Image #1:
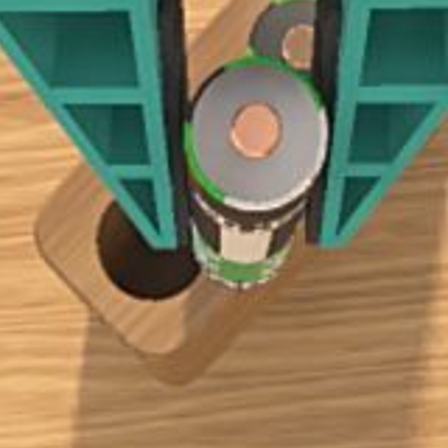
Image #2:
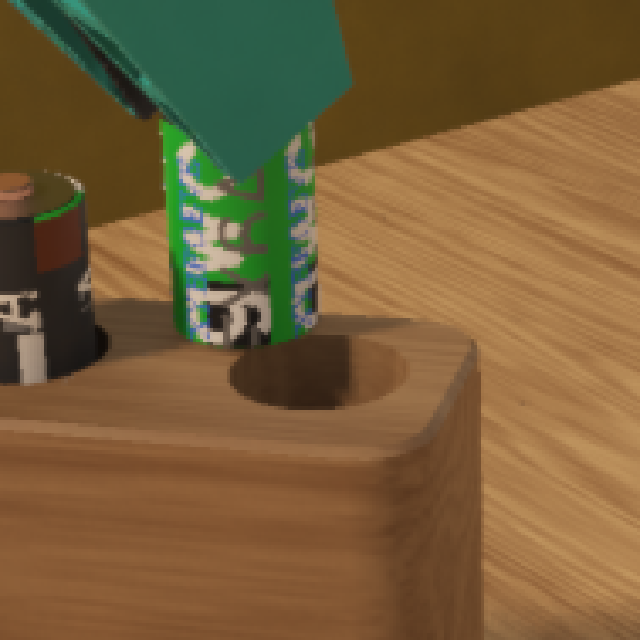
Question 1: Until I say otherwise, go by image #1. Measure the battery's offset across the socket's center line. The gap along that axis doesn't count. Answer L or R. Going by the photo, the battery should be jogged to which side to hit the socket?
L

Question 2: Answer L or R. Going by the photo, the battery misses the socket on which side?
R
